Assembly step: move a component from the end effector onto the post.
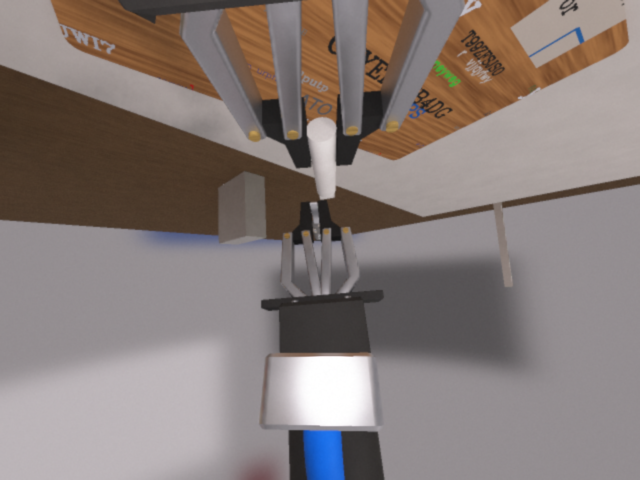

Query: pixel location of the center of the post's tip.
[313, 203]

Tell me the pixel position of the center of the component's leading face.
[326, 194]

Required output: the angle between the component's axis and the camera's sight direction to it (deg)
21

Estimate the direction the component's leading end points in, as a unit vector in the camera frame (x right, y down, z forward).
[0.09, 0.15, 0.99]

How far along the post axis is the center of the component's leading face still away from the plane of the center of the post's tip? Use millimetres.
13.1 mm

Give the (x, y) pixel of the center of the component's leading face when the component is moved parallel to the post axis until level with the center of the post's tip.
[326, 201]

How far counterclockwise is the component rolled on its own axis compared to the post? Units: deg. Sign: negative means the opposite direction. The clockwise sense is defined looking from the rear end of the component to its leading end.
3

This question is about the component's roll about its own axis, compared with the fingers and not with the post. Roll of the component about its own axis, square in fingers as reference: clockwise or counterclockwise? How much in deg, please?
6 degrees counterclockwise

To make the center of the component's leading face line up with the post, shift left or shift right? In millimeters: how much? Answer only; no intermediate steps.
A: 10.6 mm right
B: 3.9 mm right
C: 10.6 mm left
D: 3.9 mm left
C

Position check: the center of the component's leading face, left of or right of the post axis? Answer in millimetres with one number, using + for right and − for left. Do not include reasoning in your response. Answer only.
10.6

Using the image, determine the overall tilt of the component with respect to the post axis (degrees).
3
